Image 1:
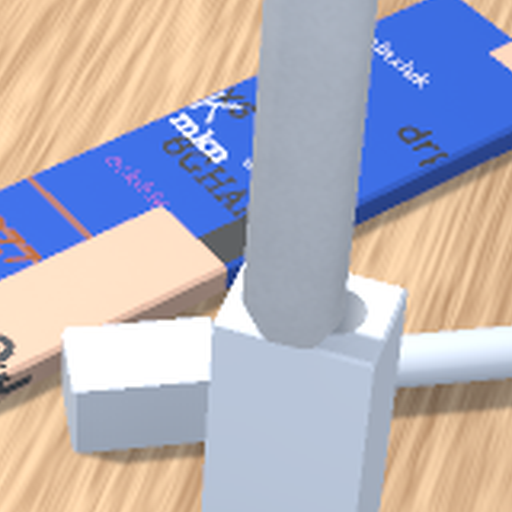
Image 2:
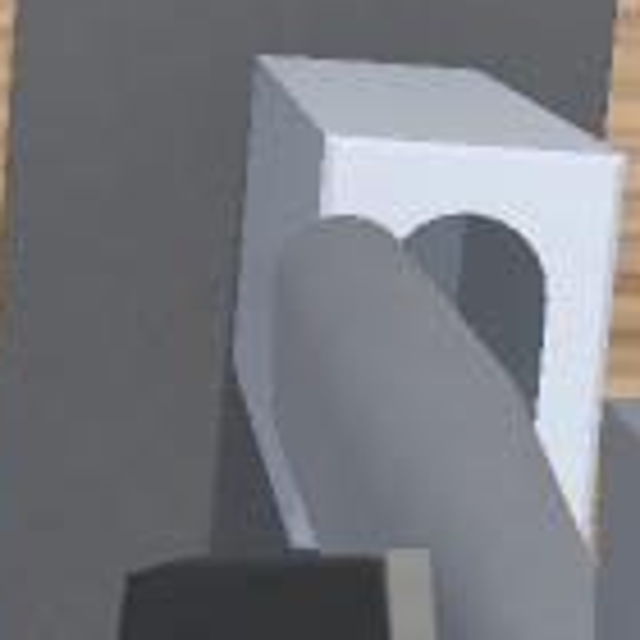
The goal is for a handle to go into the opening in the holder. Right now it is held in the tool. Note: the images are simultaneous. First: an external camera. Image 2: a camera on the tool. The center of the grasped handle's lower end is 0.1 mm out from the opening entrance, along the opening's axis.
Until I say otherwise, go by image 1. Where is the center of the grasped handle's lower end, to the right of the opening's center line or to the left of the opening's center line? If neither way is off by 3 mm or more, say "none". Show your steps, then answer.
Leading end at (290, 334), opening at (311, 304)
Gap along the axis ≈ 0.1 mm
Pushed straight in, it lands at (290, 335)
Its miss has a component of 18.1 px to the left
Scale that way ≈ 10.35 px/mm
Offset = 18.1 / 10.35 = 1.7 mm
So: none

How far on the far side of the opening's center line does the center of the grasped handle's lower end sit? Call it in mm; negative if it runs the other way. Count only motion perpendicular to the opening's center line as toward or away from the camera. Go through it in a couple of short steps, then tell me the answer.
Leading end at (290, 334), opening at (311, 304)
Gap along the axis ≈ 0.1 mm
Pushed straight in, it lands at (290, 335)
Its miss has a component of 33.4 px nearer to the camera
Scale that way ≈ 7.24 px/mm
Offset = 33.4 / 7.24 = 4.6 mm
So: -4.6

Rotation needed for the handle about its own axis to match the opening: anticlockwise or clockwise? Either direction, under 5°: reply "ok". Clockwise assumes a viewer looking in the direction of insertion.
ok
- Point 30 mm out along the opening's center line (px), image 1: (334, 65)
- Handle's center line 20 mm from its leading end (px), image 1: (304, 179)
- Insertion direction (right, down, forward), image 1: [-0.02, 0.74, 0.67]
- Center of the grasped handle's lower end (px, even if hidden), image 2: (335, 332)
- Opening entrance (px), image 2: (457, 354)
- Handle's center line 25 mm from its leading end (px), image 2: (382, 419)
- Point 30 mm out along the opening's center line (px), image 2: (543, 468)
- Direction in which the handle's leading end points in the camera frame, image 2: [0.00, -0.23, 0.97]
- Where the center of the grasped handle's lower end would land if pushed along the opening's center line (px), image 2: (335, 331)
